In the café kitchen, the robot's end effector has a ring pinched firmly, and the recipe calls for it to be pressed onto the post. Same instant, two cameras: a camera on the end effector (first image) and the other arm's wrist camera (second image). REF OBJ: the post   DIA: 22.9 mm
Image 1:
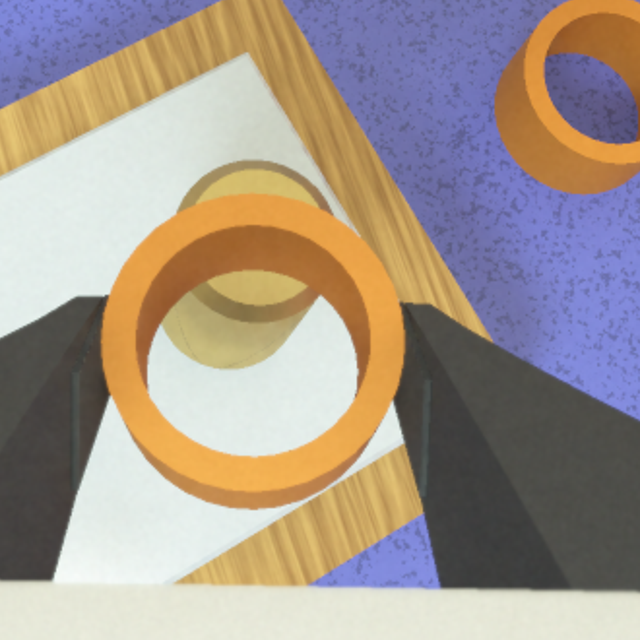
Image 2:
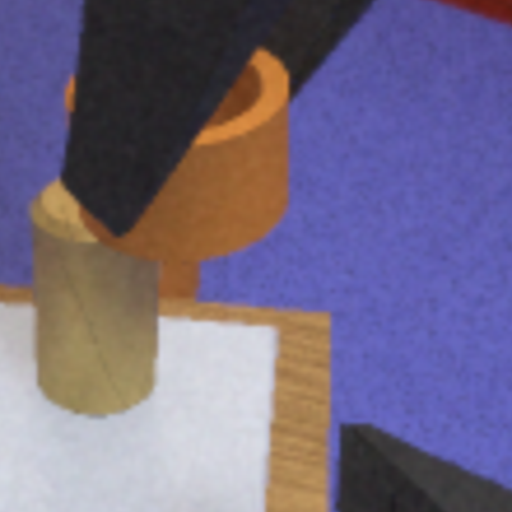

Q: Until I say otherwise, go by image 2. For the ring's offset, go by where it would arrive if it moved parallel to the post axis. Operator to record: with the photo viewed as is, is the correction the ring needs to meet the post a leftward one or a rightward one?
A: Leftward
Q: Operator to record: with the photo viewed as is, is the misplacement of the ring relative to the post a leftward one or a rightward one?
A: Rightward
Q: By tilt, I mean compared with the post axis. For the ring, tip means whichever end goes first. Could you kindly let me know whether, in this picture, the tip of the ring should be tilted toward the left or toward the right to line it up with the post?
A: The tip should be tilted toward the left.
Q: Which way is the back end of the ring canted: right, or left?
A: It's canted left.
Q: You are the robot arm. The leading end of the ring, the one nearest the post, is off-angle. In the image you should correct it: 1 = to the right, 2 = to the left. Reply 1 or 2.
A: 2
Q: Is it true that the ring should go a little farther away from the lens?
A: Yes
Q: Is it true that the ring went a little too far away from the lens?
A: No
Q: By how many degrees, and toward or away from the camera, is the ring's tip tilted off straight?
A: 4 degrees, away from the camera.
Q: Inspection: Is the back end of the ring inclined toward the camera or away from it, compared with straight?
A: The back end is inclined 4° toward the camera.
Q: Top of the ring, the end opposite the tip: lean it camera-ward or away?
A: Away
